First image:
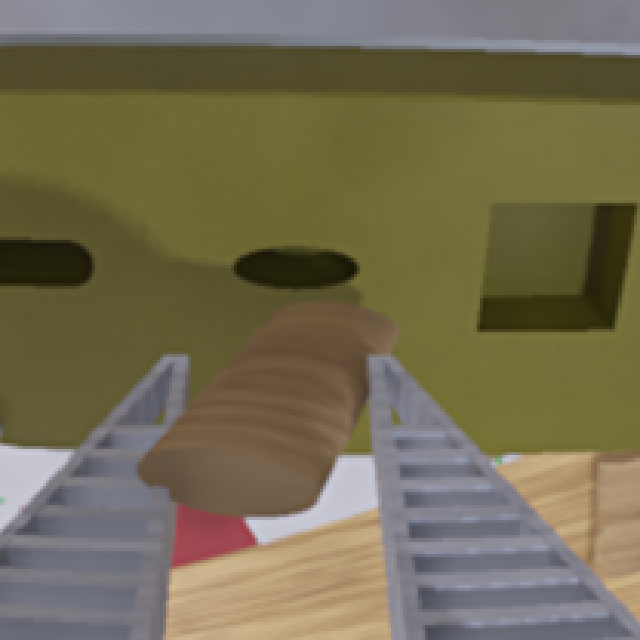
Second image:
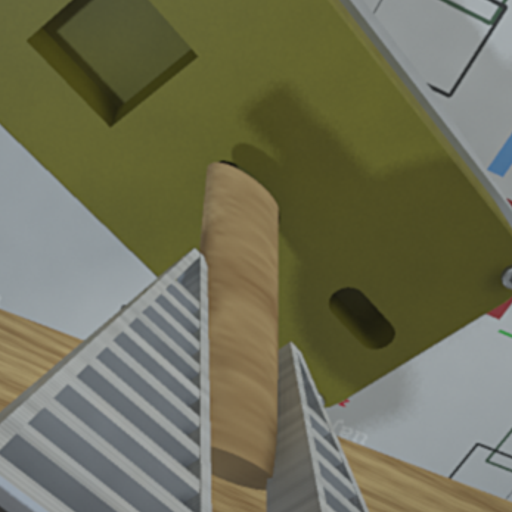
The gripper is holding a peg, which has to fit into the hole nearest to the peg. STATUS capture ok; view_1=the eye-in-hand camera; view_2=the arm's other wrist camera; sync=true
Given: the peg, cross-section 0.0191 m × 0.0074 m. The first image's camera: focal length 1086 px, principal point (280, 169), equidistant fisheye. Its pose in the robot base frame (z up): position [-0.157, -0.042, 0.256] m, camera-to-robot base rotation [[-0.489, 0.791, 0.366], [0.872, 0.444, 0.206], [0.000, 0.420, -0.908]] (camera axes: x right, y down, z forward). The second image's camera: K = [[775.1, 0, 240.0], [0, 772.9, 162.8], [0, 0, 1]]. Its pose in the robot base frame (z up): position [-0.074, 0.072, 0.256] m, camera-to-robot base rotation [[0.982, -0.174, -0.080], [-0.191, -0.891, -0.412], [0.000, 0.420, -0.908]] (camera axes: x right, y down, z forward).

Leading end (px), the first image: (333, 325)
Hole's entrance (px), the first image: (296, 268)
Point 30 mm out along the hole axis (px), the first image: (299, 385)
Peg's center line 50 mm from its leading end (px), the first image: (235, 468)
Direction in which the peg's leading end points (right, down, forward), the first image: [0.25, -0.16, 0.96]
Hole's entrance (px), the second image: (247, 194)
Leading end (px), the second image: (243, 191)
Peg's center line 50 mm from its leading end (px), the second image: (231, 444)
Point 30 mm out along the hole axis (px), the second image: (249, 274)
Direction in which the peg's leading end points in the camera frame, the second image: [0.04, -0.71, 0.70]
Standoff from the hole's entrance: 10.7 mm
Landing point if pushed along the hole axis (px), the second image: (243, 167)
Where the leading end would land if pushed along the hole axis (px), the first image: (330, 287)
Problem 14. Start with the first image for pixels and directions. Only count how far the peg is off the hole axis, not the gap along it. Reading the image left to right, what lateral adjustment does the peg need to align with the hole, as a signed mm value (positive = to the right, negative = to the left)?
-5.1 mm
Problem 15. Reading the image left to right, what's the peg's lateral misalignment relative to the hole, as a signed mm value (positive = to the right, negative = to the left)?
+5.1 mm
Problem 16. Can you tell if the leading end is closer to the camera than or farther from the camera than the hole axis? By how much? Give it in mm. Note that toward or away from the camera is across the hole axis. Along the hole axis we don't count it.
Farther, 3.7 mm
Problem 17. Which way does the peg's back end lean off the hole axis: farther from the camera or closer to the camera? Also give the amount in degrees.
Closer, 16°
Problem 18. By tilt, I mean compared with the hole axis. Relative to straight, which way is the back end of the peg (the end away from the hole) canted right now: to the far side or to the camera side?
Camera side
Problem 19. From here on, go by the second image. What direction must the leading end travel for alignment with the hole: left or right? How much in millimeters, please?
Right, 0.8 mm
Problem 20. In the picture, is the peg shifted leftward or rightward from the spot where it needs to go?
It's shifted leftward.
